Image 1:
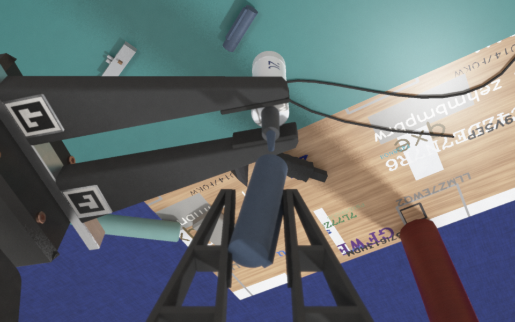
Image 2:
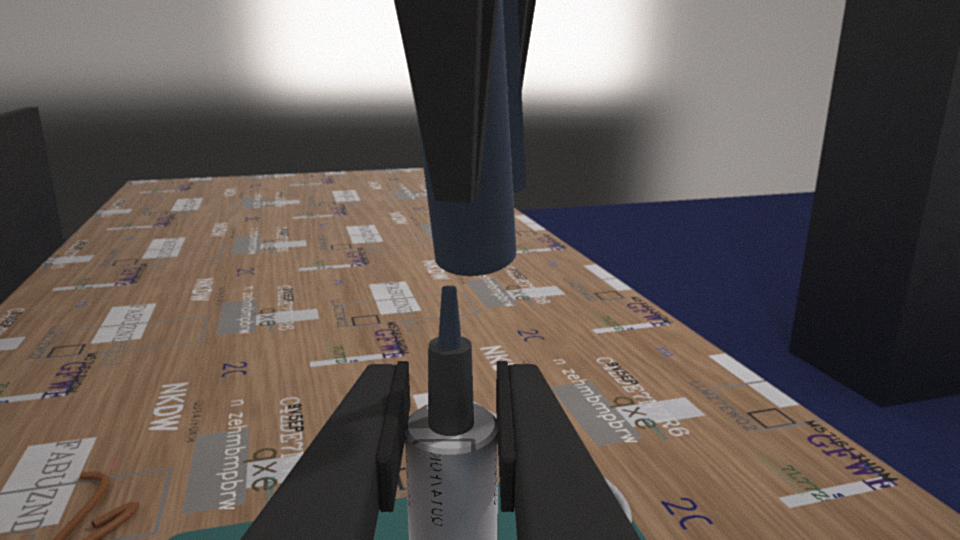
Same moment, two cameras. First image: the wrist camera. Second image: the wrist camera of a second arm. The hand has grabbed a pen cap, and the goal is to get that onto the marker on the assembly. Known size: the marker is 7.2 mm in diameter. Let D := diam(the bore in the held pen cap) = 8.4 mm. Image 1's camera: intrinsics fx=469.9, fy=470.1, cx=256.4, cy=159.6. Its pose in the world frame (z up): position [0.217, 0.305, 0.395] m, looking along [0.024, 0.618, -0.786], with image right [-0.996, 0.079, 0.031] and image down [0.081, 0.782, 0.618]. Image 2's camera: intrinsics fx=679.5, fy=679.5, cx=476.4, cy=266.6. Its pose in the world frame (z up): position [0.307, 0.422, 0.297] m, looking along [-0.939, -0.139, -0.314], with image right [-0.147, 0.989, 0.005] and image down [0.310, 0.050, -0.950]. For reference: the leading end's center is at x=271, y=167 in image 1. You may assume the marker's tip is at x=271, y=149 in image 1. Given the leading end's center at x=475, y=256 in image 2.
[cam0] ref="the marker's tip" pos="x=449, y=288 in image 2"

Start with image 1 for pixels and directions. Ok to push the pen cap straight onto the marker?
Not yet. Tilt the pen cap's back end 10° right and 3° farther from the camera, pivoting on its leading end. Move the pen cap 4.0 mm closer to the camera. Then guide it straight on.
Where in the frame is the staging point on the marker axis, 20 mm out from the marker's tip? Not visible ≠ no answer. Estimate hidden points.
x=272, y=187
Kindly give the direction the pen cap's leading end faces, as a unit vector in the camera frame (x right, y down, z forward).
[0.19, -0.58, 0.79]
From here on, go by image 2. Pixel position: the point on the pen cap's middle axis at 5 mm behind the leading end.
x=472, y=224
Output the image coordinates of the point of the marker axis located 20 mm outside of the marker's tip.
x=446, y=150
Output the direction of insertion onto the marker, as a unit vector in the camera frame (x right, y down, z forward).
[0.00, 0.94, 0.35]
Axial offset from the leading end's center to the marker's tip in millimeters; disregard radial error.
5.2 mm
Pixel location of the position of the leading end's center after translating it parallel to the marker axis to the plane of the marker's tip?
x=475, y=290
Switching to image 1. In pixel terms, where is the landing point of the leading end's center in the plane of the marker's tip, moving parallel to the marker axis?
x=271, y=158
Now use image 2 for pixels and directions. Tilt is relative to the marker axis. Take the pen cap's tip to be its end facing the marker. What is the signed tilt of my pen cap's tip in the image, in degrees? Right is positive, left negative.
5°
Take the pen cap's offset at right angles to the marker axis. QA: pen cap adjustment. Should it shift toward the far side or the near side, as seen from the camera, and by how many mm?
Far side, 0.9 mm
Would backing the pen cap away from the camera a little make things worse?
No
